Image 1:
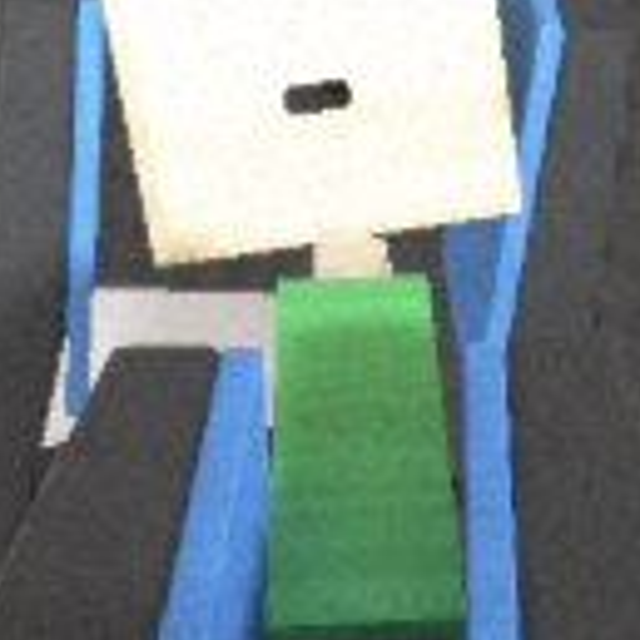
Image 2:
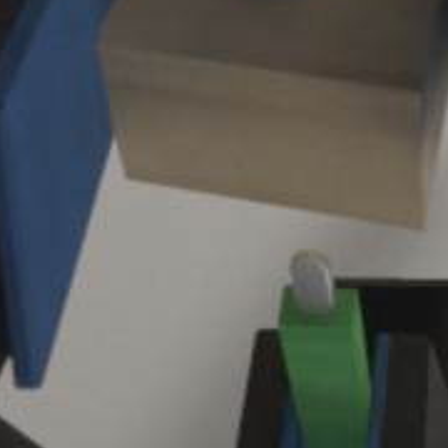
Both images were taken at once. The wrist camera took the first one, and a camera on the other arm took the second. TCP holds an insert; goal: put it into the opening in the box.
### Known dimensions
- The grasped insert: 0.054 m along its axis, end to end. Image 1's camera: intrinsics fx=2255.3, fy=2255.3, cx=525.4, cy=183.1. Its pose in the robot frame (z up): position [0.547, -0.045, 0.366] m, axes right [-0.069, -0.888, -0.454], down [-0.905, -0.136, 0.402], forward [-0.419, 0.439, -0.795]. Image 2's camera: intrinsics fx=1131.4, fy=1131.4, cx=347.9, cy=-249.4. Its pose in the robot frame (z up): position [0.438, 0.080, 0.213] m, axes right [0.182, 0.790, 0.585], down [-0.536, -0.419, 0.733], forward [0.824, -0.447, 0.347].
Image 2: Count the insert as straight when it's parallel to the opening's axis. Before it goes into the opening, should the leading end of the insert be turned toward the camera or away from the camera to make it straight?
away
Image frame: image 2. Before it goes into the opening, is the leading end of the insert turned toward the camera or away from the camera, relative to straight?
toward
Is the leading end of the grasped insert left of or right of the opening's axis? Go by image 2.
left
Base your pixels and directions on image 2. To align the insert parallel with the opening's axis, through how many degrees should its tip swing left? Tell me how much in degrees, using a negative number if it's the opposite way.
-2.0
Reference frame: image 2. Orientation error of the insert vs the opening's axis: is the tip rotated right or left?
left
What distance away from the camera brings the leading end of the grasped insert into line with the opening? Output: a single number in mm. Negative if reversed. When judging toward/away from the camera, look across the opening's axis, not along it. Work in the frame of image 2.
+0.2
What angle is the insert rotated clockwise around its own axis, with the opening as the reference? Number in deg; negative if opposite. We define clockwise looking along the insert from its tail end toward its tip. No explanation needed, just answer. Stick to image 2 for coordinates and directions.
+6.3
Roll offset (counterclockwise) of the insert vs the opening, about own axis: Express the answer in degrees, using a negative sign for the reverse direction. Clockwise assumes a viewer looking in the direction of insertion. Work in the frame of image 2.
-6.3
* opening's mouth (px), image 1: (317, 97)
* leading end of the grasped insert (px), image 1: (350, 243)
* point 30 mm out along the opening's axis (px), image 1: (335, 328)
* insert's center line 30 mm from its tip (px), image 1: (363, 538)
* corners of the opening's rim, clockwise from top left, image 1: (279, 86), (349, 76), (354, 108), (285, 118)
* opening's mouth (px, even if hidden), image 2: (305, 107)
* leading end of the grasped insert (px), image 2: (307, 254)
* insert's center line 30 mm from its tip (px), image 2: (337, 412)
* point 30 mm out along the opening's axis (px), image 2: (328, 315)
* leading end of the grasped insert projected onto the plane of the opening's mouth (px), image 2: (290, 111)
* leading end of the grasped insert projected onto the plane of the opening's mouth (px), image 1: (336, 104)
